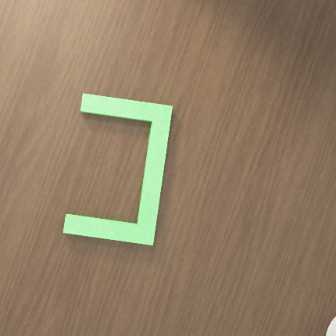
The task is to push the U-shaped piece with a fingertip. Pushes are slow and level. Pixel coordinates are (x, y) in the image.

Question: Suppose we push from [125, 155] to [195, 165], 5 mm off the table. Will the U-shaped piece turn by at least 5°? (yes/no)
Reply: yes
